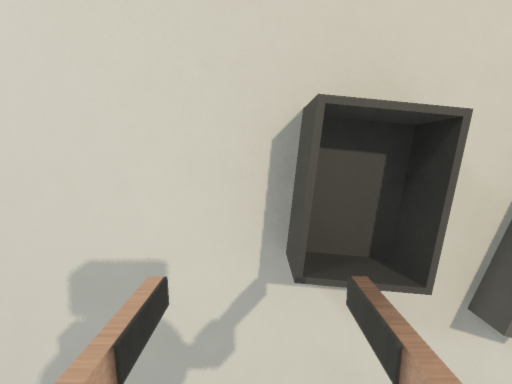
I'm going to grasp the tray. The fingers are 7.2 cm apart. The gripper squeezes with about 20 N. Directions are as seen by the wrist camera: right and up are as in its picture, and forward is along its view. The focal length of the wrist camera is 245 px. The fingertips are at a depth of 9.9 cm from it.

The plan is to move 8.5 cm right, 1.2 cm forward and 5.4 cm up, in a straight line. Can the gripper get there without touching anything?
Yes
